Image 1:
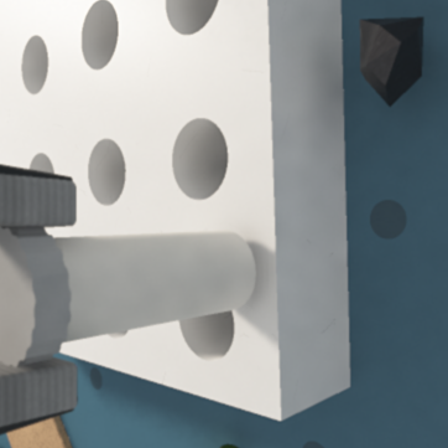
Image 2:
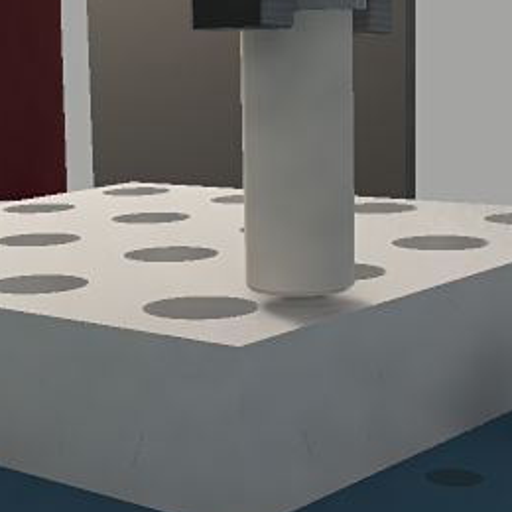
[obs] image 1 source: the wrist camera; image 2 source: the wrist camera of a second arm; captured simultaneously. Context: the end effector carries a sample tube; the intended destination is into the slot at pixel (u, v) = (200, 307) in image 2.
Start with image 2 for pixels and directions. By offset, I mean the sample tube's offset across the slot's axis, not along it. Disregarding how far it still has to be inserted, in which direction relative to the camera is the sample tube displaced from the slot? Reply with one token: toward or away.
away
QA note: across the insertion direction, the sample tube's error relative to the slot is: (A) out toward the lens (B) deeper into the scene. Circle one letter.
B
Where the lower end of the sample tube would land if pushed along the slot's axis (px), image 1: (235, 268)
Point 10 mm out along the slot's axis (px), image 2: (199, 254)
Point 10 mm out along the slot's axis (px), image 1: (177, 327)
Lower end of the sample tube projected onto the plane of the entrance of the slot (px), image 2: (300, 300)
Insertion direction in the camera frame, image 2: [0.05, 0.99, 0.16]
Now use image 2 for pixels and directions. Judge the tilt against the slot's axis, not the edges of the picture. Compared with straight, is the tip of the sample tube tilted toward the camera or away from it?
The tip is tilted 1.6° toward the camera.
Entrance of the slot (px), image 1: (205, 321)
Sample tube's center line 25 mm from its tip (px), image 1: (149, 279)
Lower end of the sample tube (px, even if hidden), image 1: (228, 269)
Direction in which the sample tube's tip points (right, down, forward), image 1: [0.72, -0.05, 0.69]
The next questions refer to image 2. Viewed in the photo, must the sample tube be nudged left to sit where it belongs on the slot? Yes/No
Yes
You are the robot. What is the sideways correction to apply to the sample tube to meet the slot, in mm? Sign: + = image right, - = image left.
-18 mm
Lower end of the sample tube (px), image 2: (299, 288)
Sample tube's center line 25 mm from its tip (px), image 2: (297, 155)
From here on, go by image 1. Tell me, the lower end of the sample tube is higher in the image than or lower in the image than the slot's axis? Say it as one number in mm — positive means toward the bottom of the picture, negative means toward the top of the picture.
-12
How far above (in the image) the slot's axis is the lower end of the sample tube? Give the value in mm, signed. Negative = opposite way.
+12
